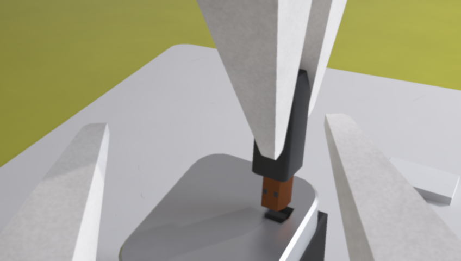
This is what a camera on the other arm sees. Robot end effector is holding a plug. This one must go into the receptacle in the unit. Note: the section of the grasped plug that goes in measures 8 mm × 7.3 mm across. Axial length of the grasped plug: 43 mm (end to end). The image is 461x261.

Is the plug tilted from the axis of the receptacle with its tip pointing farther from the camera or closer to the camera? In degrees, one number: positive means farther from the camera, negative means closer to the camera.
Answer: -14

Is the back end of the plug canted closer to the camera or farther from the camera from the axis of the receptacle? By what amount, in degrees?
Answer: 14° farther

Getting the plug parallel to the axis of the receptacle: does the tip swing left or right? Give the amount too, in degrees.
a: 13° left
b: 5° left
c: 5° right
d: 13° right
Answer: c

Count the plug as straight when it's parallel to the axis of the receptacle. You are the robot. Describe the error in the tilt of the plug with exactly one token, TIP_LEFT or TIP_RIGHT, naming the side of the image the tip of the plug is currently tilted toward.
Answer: TIP_LEFT

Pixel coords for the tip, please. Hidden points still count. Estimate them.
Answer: (274, 203)

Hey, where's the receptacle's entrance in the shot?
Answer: (277, 212)

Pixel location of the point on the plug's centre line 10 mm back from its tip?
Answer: (276, 175)

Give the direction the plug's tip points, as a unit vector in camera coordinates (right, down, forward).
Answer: [-0.04, 0.91, 0.41]

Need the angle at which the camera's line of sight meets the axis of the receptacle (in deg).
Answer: 44

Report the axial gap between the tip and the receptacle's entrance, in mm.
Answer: 3

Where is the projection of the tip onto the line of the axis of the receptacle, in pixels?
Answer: (277, 204)

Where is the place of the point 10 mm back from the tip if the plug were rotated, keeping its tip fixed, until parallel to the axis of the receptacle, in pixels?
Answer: (274, 180)

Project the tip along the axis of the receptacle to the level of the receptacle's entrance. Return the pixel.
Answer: (274, 211)
